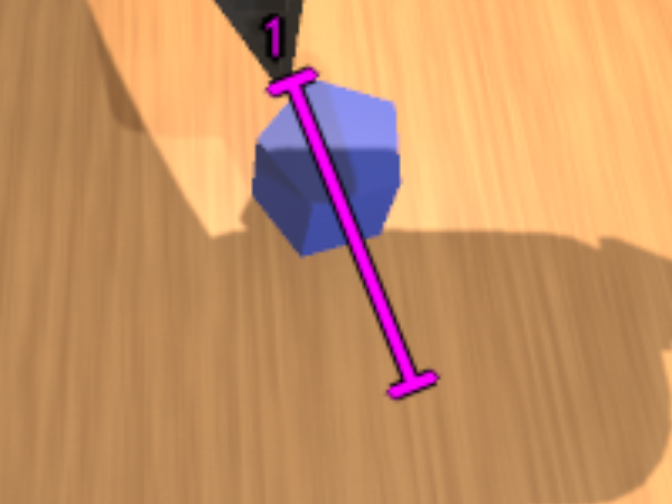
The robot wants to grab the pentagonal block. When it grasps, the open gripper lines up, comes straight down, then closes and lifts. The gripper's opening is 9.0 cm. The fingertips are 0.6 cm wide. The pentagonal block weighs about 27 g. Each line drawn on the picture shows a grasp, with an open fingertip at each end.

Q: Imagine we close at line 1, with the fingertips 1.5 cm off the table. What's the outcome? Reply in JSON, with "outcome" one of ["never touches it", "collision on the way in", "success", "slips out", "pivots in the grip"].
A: {"outcome": "success"}
